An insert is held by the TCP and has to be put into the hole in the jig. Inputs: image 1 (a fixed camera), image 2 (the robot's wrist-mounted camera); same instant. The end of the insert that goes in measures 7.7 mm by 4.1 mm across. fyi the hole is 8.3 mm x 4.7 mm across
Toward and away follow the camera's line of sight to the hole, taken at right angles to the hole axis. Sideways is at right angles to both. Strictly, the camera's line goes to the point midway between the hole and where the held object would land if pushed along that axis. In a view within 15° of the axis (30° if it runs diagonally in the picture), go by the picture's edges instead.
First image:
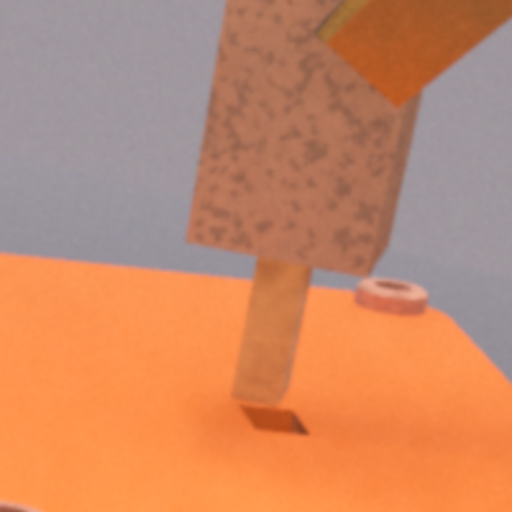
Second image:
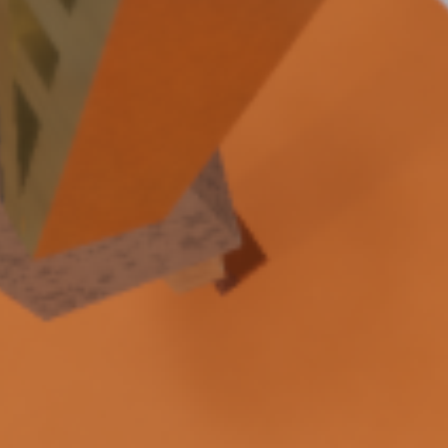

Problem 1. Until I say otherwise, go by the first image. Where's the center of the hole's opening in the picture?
(274, 420)

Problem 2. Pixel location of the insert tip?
(259, 395)

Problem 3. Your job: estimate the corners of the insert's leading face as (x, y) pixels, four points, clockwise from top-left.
(241, 382), (288, 392), (278, 408), (229, 398)

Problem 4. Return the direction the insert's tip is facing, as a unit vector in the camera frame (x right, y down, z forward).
[-0.16, 0.96, 0.24]

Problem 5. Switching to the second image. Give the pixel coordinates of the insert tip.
(194, 245)

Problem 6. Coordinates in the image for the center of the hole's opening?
(221, 241)

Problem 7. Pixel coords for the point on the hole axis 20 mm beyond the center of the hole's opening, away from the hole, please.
(99, 131)

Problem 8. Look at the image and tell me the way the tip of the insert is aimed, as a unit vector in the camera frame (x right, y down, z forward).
[0.47, 0.56, 0.68]

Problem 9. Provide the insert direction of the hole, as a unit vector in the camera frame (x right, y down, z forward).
[0.49, 0.51, 0.70]

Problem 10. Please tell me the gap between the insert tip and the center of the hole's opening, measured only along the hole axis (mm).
2.0 mm

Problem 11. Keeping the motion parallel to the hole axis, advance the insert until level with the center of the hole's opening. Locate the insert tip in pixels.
(205, 255)

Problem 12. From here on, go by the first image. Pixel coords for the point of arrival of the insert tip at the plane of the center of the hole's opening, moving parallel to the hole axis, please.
(255, 418)

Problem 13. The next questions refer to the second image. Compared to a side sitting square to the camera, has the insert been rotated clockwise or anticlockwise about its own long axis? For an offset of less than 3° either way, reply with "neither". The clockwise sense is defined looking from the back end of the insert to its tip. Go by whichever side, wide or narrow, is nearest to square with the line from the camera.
clockwise

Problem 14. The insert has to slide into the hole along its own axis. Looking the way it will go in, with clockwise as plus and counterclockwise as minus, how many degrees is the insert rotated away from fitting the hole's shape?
+17°

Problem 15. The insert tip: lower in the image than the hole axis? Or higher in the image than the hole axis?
lower

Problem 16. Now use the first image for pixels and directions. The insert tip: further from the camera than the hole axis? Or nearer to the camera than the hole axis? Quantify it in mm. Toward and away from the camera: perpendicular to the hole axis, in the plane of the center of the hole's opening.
nearer, 0.5 mm
